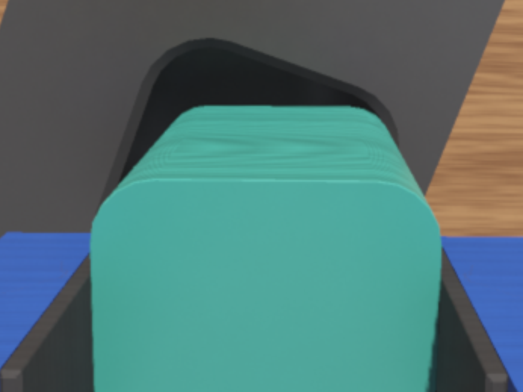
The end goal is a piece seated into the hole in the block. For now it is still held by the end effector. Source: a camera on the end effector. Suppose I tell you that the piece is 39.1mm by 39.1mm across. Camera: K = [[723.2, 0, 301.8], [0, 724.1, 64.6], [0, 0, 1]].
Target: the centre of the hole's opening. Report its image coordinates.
x=249, y=189
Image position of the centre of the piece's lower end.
x=278, y=216
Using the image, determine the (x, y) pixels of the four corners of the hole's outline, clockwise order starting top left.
x=171, y=32, x=405, y=114, x=319, y=331, x=88, y=265
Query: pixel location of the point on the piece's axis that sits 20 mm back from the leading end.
x=273, y=261
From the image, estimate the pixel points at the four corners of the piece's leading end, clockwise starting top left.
x=164, y=105, x=393, y=107, x=387, y=323, x=167, y=322
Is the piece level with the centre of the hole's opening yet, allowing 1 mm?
no
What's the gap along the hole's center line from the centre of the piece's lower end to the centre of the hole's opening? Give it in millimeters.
9.6 mm
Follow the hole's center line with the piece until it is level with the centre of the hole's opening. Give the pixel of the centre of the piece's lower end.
x=273, y=197
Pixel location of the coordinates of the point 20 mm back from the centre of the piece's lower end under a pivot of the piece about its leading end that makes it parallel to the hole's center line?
x=291, y=267
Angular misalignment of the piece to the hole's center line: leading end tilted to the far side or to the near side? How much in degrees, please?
4 deg to the far side
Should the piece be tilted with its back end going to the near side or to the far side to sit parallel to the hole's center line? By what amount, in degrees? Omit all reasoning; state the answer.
4 deg to the far side
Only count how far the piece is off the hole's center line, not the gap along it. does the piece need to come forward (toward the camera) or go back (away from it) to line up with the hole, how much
forward, 2.7 mm
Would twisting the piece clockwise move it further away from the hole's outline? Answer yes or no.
No
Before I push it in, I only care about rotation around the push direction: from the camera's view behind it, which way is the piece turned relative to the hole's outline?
Counterclockwise
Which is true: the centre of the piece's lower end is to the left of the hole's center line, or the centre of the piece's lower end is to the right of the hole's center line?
right
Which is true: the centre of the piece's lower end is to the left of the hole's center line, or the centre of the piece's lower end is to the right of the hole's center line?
right
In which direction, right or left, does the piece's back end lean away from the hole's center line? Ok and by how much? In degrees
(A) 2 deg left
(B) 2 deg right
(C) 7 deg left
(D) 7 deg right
C
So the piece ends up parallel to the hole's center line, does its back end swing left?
no
